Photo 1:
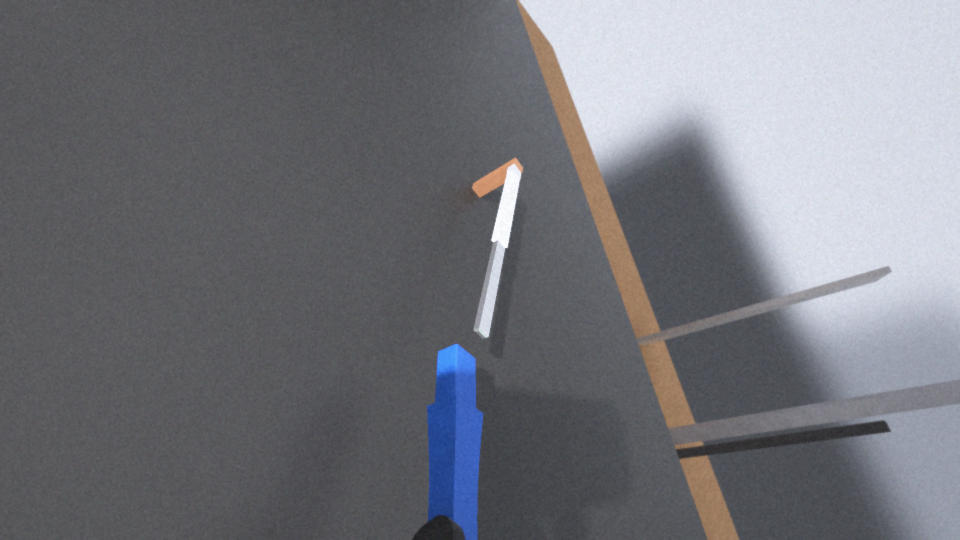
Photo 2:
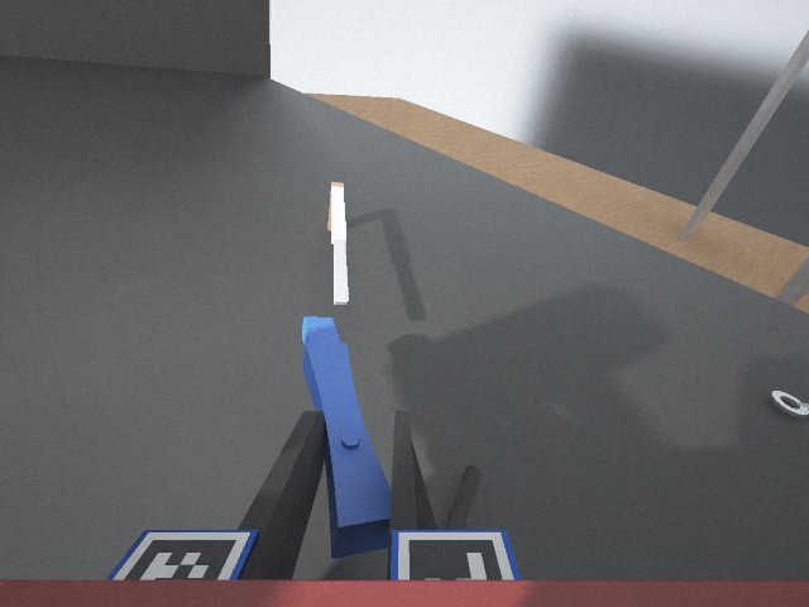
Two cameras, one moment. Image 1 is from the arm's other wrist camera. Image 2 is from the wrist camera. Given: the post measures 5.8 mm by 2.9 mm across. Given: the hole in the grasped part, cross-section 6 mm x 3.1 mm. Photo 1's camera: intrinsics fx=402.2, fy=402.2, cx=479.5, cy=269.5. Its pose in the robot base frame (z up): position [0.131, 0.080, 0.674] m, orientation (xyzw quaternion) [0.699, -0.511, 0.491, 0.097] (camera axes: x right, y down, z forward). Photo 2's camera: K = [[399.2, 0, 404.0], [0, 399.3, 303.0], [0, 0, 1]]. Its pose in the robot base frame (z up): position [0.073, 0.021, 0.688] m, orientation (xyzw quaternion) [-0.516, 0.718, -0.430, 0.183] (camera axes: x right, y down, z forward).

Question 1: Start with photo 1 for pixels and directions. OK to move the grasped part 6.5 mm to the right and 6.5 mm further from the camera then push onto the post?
Not yet. Tilt the grasped part's back end 11° to the left, pivoting on its leading end. Roll it 3° anticlockwise, as seen from its back end. Then make that move, and push it straight on.

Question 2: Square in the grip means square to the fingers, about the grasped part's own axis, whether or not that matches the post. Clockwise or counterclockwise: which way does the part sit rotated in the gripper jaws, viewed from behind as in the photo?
Clockwise

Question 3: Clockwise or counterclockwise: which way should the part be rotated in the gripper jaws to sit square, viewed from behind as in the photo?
Counterclockwise
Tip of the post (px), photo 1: [480, 334]
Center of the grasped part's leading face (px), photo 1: [456, 354]
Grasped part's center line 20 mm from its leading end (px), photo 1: [455, 412]
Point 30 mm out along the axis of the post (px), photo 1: [465, 408]
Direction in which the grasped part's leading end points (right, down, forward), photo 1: [-0.02, -0.70, 0.72]
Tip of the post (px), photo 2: [341, 303]
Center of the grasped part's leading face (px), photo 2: [317, 325]
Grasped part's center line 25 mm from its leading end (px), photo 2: [327, 367]
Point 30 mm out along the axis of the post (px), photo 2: [343, 353]
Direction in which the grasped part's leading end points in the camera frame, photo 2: [-0.30, -0.49, 0.82]
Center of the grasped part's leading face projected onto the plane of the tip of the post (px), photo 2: [318, 301]
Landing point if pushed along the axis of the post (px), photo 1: [465, 319]

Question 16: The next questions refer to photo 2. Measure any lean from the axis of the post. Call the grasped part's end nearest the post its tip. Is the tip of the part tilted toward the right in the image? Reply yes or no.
no
